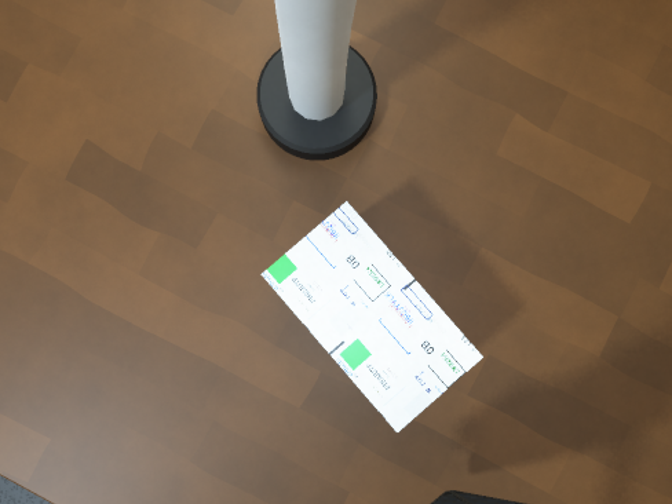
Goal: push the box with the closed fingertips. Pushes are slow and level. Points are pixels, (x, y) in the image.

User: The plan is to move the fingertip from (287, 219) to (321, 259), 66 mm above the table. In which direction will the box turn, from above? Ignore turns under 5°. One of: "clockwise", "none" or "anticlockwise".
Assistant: none
